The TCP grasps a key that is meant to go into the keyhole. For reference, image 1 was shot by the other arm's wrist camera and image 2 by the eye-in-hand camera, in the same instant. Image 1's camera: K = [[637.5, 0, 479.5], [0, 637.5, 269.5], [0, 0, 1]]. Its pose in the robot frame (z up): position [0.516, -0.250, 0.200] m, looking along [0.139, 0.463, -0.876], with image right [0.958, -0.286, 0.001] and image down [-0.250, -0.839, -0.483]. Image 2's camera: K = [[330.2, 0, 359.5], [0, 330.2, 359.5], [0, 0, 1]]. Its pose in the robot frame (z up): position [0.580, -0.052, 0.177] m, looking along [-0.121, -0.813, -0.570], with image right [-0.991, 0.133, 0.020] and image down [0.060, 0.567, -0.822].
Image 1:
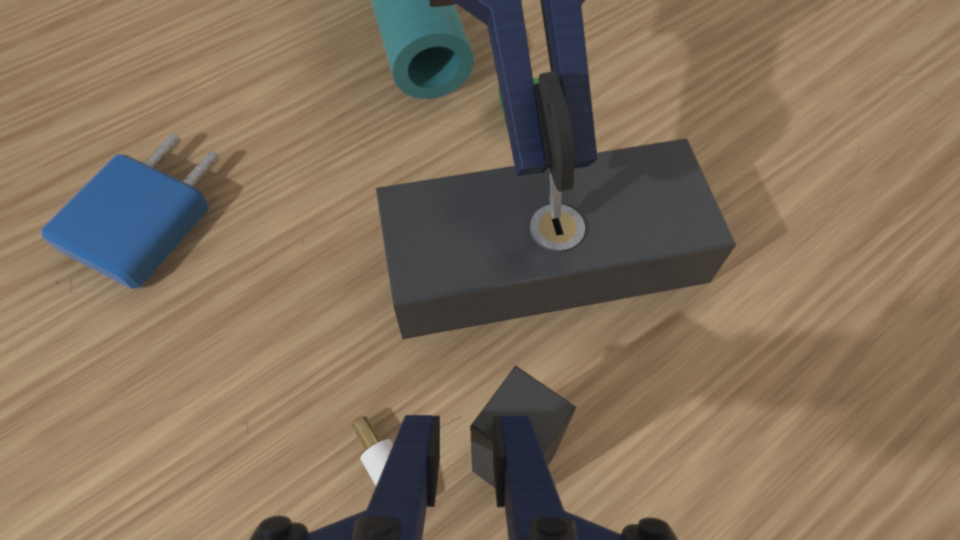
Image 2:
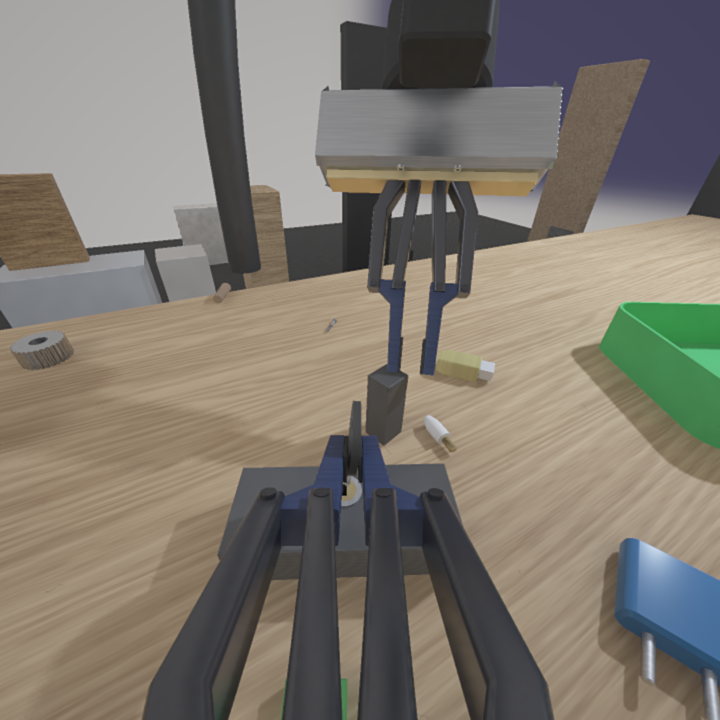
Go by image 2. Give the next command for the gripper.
Swing the key's top 5° left and 5° away from the camera, pivoting on its tip. Move the key 1 mm left and 1 mm away from the camera. Then push it straight in.
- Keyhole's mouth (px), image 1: (557, 226)
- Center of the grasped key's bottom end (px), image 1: (555, 215)
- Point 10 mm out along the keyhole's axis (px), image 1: (561, 208)
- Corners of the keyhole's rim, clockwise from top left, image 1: (551, 218), (558, 217), (564, 234), (556, 235)
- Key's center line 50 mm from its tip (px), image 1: (555, 92)
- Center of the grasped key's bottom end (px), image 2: (347, 483)
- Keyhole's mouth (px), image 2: (344, 489)
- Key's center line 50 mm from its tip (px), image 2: (357, 415)
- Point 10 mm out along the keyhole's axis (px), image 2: (344, 477)
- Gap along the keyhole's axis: 6 mm
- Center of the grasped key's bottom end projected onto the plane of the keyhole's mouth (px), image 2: (347, 490)
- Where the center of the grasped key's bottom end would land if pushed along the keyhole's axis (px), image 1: (553, 225)
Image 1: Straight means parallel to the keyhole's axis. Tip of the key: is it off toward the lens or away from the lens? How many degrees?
Toward the lens, 2°
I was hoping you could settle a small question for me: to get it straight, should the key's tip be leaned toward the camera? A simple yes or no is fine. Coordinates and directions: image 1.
No
